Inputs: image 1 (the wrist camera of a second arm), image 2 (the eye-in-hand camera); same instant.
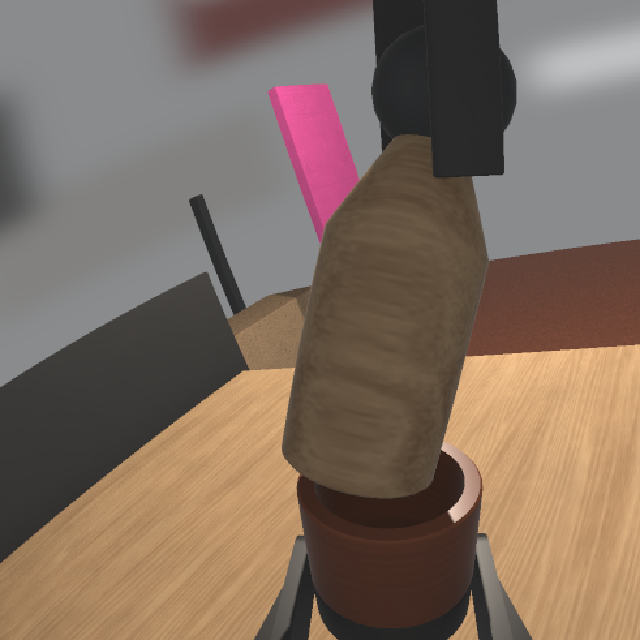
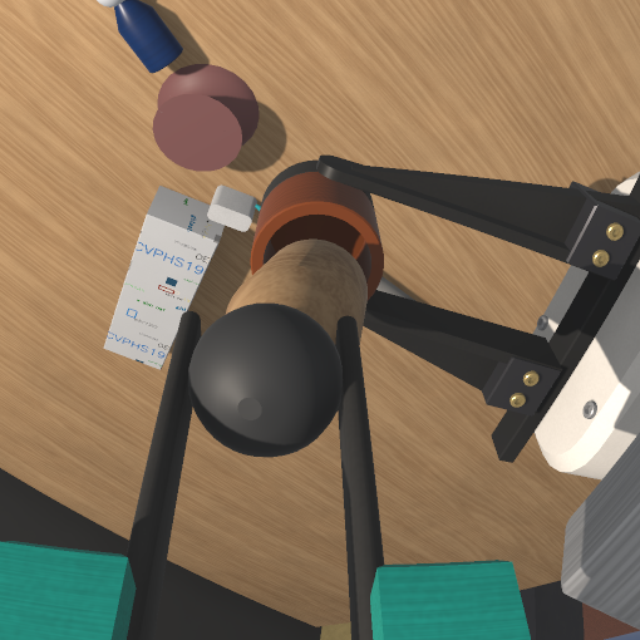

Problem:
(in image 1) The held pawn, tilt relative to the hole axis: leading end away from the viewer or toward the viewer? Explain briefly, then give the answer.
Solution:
If it were straight, the held pawn would be seen about 56° from end-on
It's seen about 67° from end-on
Its tail end leans 67 - 56 = 11° away from the viewer, so its leading end points toward the viewer
Answer: toward
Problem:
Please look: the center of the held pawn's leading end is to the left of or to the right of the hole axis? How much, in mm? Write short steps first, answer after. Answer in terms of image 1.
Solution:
Leading end at (357, 461), hole at (389, 477)
Gap along the axis ≈ 3.9 mm
Pushed straight in, it lands at (358, 481)
Its miss has a component of 30.9 px to the left
Scale that way ≈ 6.26 px/mm
Offset = 30.9 / 6.26 = 4.9 mm
Answer: left, 4.9 mm
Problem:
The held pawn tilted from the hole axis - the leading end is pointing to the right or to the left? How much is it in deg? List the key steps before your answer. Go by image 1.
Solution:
Leading end at (357, 461)
30 mm back along its center line: (401, 269)
If it were straight, that would be at (348, 268)
The difference has a component of 53.3 px to the right
At about 7.31 px/mm, that's 53.3 / 7.31 = 7.3 mm
Its tail end leans asin(7.3 / 30) = 14° that way, so its leading end points to the left
Answer: left, 14 degrees
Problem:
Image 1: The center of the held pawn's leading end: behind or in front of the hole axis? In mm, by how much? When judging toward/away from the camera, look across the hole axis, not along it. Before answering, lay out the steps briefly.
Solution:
Image 1: leading end at (357, 461), hole at (389, 477)
Image 2: leading end at (313, 292), hole at (317, 264)
Let g be the gap along the axis, d the offset away from image 1's camera, and s the offset to the right in image 1
s ≈ -4.9 mm
In image 1 it looks 2.6 mm out along the axis: 0.8 g + 0.6 d + 0.02 s = 2.6
In image 2 it looks -0.8 mm across the axis (right is positive): -0.96 d + 0.27 s = -0.8
Solving: g = 3.8 mm, d = -0.5 mm
Answer: in front, 0.5 mm
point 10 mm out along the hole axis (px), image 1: (388, 424)
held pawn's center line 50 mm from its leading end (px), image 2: (275, 363)
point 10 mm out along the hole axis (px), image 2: (317, 286)
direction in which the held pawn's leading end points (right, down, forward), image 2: [0.17, -0.17, 0.97]
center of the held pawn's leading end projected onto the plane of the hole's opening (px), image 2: (313, 284)
